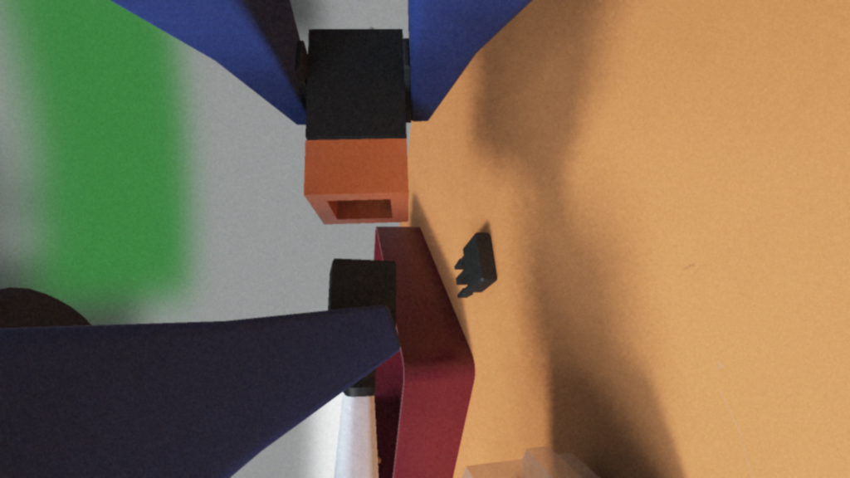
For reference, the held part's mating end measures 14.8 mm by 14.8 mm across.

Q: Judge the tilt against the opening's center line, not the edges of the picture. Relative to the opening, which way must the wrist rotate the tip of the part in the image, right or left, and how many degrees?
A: Left, 2 degrees
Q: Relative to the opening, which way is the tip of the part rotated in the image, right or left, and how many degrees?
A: Right, 2 degrees
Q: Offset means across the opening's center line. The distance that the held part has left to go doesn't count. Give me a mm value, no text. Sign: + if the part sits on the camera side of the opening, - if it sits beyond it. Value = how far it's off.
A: 2
